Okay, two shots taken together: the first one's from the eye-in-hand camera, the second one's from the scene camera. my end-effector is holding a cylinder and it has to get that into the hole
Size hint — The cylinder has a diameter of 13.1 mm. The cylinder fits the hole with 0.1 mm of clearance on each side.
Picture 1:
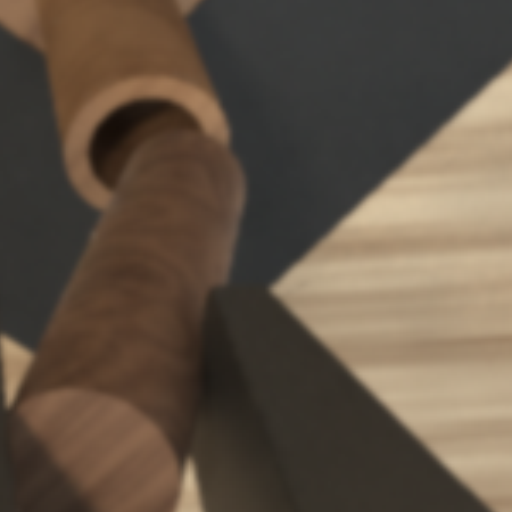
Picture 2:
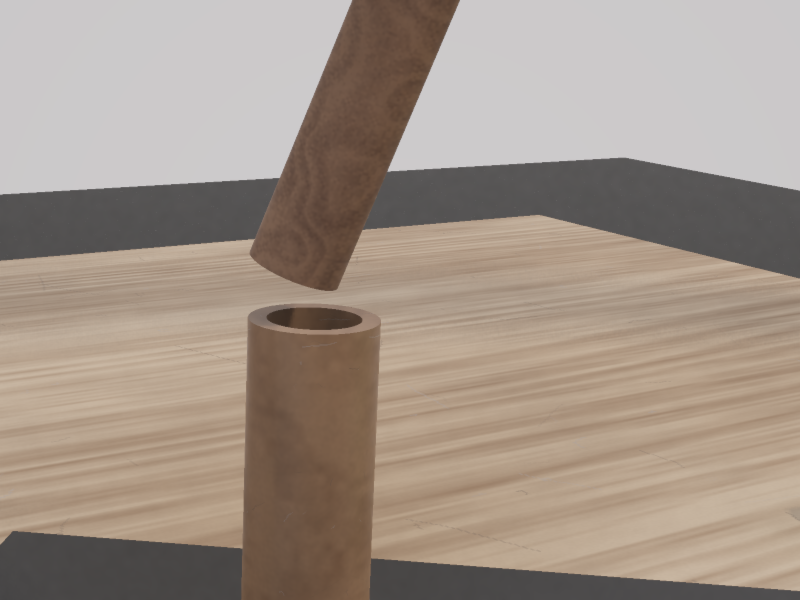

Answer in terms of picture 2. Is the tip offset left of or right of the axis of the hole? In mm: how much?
3.1 mm left
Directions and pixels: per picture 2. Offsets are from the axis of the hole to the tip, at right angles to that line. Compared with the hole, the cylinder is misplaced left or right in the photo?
Left
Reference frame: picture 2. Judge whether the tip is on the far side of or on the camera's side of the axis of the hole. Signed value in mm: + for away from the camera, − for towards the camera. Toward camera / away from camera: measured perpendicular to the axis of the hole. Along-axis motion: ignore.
-0.8
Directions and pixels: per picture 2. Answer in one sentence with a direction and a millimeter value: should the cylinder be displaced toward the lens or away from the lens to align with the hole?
It should be displaced 0.8 mm away from the lens.
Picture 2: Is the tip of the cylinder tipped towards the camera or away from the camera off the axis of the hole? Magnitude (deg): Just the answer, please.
3 deg away
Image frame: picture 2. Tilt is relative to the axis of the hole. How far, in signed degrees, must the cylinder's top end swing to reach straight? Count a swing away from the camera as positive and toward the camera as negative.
+3°
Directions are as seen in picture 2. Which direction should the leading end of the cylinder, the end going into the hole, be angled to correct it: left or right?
right
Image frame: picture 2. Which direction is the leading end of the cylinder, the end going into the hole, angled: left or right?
left
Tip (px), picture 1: (183,187)
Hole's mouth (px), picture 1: (146,149)
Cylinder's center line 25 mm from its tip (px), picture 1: (154,269)
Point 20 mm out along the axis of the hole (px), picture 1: (175,247)
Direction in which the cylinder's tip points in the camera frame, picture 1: [0.29, -0.30, 0.91]
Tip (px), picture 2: (293,269)
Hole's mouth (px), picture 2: (314,318)
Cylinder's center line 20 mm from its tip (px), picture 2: (349,136)
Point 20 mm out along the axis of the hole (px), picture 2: (319,175)
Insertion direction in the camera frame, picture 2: [-0.04, 0.97, 0.22]
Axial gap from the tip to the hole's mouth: 7.0 mm
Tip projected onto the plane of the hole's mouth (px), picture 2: (292,319)
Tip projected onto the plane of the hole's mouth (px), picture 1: (173,155)
